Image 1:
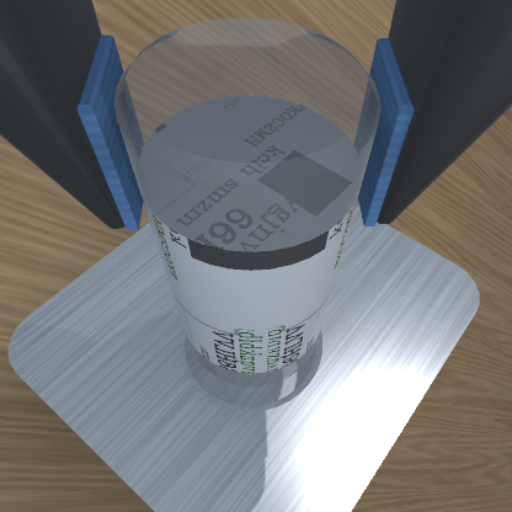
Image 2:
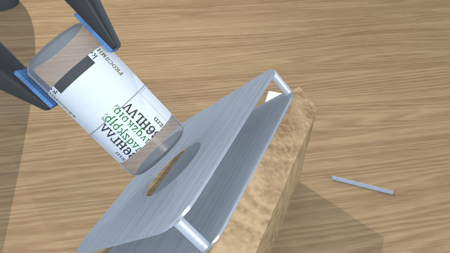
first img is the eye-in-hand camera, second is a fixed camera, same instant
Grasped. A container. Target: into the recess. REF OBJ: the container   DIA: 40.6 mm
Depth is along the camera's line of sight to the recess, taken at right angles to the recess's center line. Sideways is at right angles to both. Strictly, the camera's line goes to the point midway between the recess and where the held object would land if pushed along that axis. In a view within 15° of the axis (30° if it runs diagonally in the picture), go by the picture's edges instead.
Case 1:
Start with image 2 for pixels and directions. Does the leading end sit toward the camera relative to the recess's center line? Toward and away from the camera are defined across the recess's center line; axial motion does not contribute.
Yes
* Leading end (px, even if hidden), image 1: [253, 325]
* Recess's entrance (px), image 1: [251, 340]
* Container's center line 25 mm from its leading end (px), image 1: [253, 280]
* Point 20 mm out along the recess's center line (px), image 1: [249, 310]
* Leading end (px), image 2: [159, 152]
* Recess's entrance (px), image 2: [172, 166]
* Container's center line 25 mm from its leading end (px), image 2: [129, 121]
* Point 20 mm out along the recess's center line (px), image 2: [148, 143]
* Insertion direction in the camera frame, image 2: [0.65, 0.72, 0.25]
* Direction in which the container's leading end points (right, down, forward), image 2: [0.65, 0.72, 0.25]
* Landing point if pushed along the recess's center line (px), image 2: [173, 166]
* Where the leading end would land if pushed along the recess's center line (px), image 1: [254, 341]
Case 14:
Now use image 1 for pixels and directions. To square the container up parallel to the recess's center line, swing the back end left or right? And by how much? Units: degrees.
0°
